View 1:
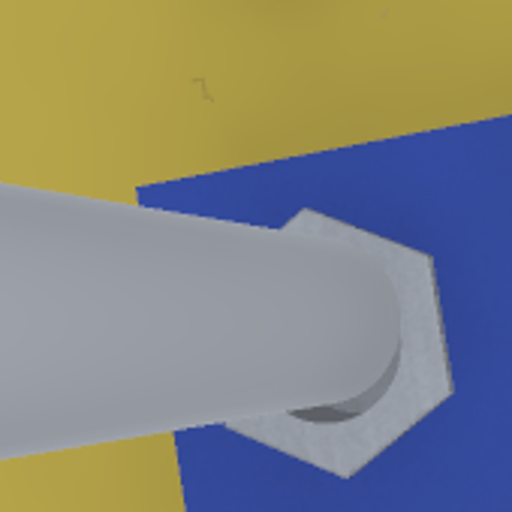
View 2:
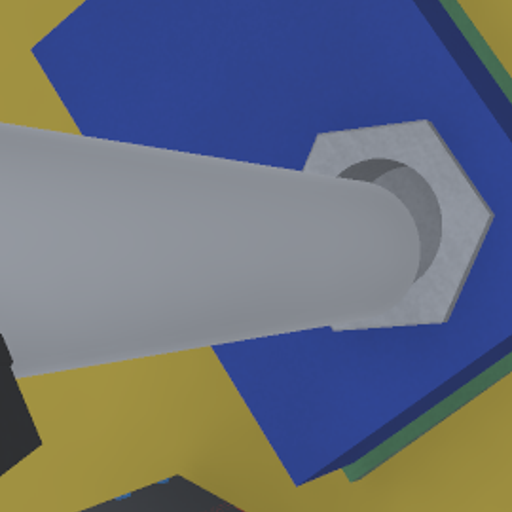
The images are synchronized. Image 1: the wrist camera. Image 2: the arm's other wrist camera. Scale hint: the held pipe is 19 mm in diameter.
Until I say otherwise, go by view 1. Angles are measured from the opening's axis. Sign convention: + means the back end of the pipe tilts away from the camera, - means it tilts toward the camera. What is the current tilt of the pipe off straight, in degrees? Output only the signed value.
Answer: +1.9

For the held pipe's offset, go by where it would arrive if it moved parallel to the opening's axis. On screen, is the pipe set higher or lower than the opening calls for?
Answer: higher

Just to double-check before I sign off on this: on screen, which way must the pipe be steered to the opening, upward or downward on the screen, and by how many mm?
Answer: Downward, 2.6 mm

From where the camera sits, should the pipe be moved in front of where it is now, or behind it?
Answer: behind

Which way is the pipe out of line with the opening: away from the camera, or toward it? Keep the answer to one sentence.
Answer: It is out of line toward the camera.

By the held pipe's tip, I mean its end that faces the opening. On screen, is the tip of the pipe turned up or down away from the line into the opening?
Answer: down

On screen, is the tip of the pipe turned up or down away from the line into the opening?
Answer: down
